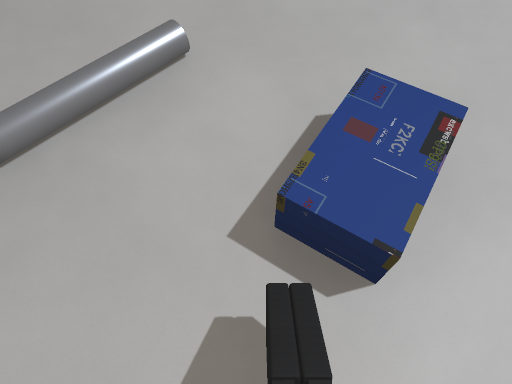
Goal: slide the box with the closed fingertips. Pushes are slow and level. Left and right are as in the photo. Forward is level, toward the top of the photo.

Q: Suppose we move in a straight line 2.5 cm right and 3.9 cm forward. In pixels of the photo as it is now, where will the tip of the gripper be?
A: [347, 206]

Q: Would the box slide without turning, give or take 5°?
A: Yes
